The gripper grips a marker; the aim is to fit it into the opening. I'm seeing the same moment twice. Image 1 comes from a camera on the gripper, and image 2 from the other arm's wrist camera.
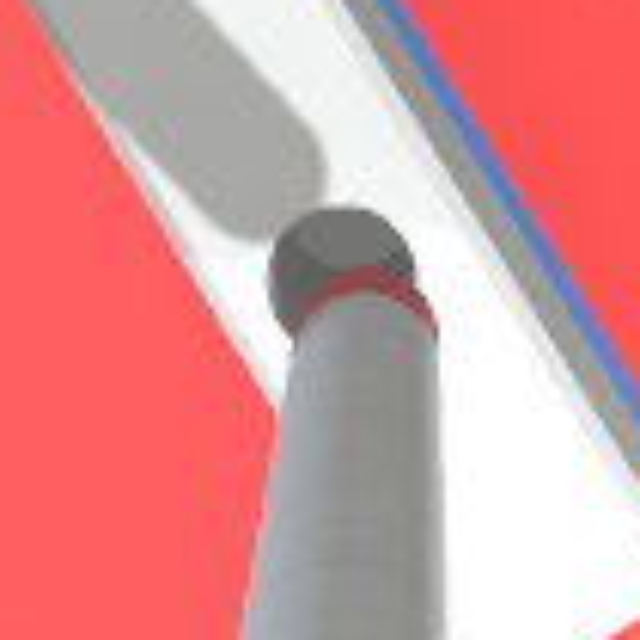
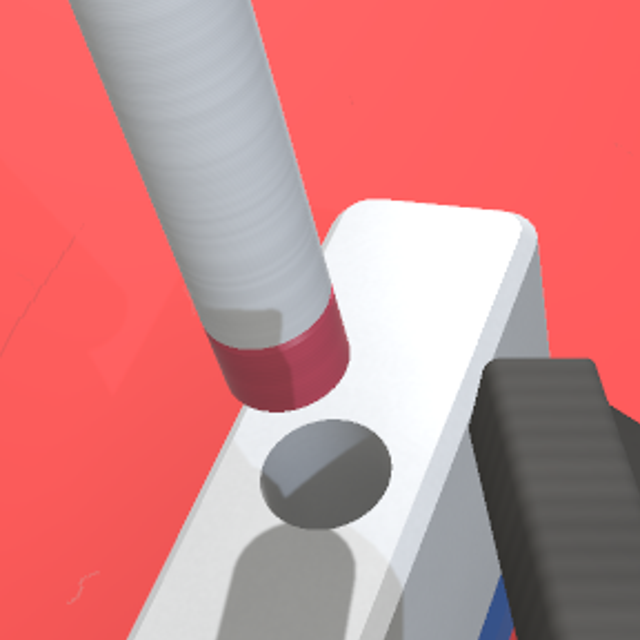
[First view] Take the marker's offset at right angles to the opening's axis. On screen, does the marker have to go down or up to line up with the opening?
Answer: Up

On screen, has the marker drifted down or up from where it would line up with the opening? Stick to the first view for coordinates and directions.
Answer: Down

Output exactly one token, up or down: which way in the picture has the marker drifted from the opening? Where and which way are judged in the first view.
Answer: down

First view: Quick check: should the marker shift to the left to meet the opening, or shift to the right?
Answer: It should shift to the left.
